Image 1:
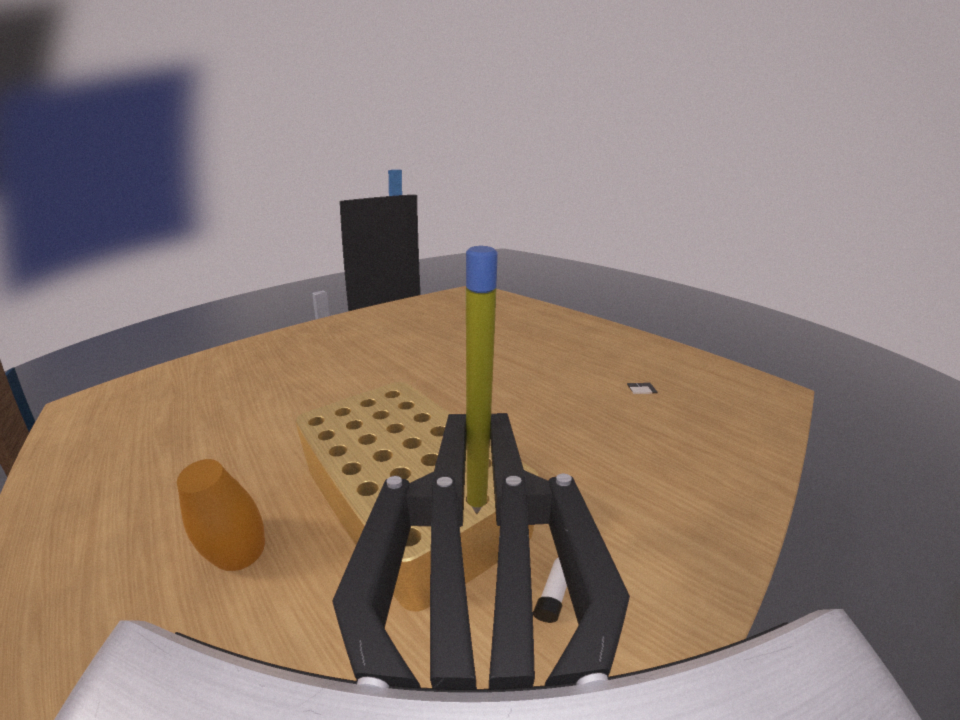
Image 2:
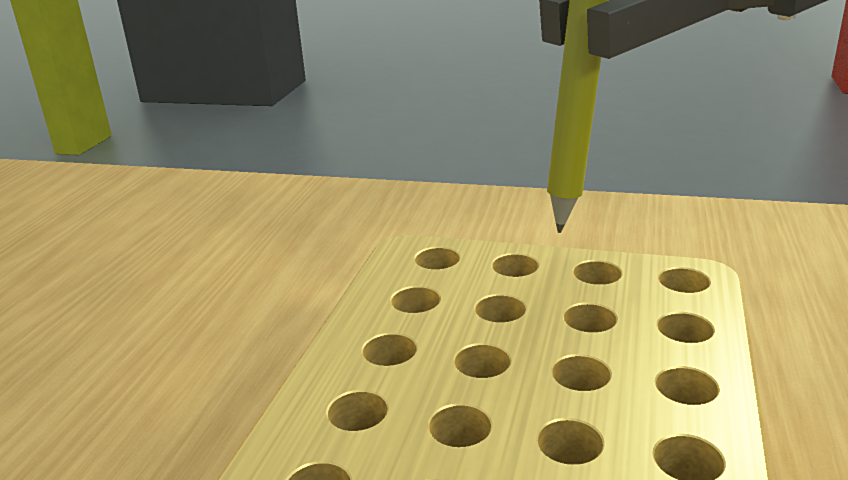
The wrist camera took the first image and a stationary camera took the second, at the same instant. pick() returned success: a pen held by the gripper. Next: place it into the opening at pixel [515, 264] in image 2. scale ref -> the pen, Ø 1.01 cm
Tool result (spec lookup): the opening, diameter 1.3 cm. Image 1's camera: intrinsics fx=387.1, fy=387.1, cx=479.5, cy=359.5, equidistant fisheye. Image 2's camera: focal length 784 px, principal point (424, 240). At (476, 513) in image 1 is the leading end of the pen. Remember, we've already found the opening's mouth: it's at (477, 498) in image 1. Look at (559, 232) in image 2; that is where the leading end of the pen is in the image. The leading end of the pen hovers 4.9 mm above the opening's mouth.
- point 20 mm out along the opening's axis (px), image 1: (477, 471)
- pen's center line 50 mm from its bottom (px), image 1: (478, 447)
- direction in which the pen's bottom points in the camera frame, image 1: [-0.02, 0.85, 0.53]
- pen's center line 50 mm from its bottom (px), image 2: (581, 59)
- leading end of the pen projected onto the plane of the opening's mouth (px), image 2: (558, 247)
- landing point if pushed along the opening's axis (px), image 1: (476, 519)
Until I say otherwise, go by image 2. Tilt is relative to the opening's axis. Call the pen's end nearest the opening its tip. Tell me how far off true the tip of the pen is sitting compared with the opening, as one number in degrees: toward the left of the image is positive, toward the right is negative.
5°
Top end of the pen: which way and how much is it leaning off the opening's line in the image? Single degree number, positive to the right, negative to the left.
5°
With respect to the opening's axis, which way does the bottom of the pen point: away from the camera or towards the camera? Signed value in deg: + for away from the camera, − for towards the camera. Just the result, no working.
-6
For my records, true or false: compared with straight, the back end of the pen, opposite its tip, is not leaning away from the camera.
False
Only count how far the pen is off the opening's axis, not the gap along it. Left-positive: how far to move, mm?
12.4 mm
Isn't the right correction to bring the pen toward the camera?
Yes
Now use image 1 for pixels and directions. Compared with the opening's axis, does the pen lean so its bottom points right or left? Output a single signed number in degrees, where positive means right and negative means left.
-1
